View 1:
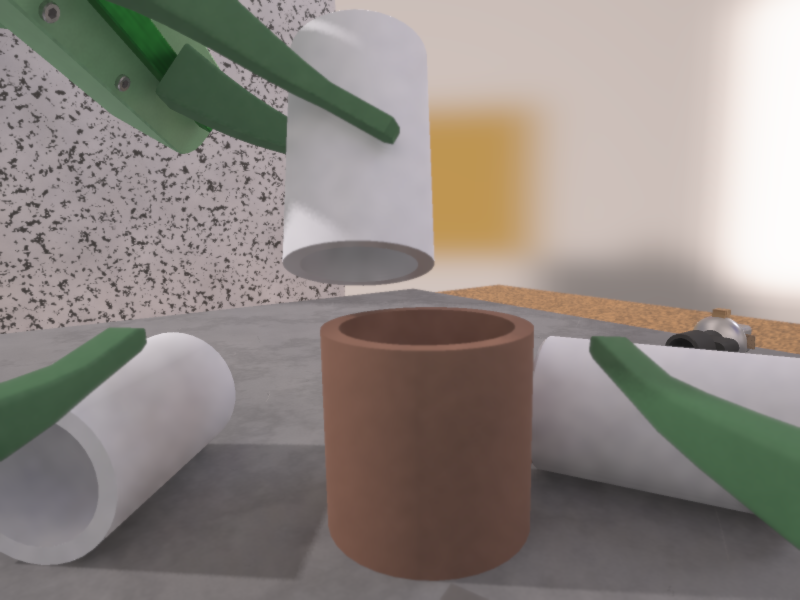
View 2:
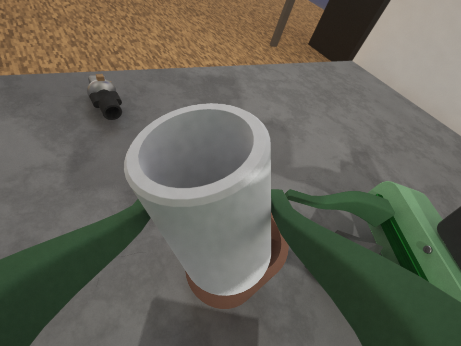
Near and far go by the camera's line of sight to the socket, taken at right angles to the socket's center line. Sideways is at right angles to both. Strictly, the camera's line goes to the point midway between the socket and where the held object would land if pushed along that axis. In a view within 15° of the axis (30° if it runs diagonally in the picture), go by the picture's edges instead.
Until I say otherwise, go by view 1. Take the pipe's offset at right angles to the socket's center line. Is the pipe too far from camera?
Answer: Yes
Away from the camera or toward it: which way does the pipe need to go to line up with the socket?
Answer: toward
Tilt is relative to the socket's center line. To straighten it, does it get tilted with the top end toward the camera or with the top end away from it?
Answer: Top toward
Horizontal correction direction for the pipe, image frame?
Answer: right
